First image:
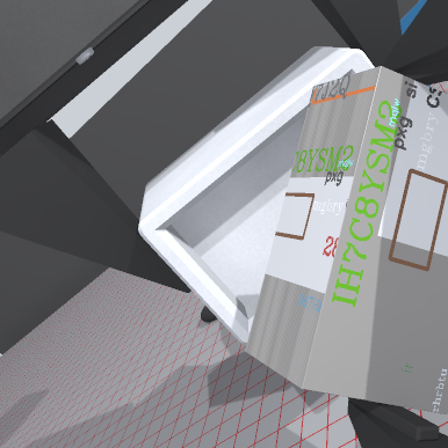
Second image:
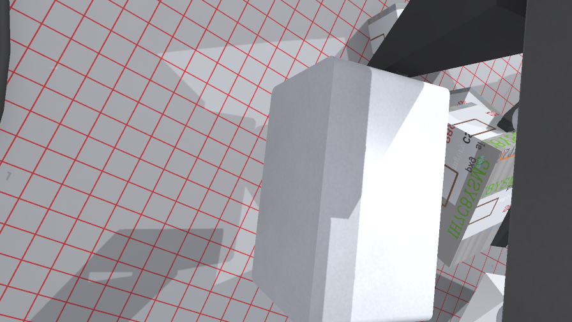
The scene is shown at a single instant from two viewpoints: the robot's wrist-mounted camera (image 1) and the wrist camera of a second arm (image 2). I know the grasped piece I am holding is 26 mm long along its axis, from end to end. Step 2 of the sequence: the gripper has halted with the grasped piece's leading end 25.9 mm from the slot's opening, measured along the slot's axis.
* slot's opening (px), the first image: (298, 205)
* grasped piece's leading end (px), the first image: (342, 233)
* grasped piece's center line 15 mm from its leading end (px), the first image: (381, 239)
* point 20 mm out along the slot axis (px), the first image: (315, 228)
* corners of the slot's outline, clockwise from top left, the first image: (165, 231), (350, 79), (426, 181), (249, 323)
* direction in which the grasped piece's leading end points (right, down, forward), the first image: [-0.39, 0.01, 0.92]
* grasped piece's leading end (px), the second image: (438, 192)
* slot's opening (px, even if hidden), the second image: (392, 198)
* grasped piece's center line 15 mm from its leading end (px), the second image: (463, 183)
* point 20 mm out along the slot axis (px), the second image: (432, 202)
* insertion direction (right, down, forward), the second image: [-0.91, -0.12, -0.40]
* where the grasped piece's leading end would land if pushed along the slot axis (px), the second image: (388, 187)
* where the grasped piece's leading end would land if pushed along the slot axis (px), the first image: (316, 203)

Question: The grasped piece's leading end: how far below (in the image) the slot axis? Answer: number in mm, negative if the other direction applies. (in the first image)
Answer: -0.5

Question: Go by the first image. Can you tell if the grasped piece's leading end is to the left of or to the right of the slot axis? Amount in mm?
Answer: 4.8 mm right

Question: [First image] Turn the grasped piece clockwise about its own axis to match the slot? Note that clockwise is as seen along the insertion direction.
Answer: yes

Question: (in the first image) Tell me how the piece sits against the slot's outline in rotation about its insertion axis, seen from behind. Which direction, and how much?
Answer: Counterclockwise, 32 degrees

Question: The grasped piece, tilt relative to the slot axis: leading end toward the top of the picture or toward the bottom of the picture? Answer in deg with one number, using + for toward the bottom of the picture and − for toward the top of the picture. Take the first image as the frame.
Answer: 12

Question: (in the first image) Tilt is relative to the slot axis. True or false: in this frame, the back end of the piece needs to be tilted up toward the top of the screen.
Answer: False

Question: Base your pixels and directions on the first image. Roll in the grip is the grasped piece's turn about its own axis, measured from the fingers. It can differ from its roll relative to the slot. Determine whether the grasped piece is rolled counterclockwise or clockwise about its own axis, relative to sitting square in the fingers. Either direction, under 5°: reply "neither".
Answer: clockwise

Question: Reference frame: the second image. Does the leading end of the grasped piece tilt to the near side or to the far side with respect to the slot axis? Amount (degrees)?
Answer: 0°
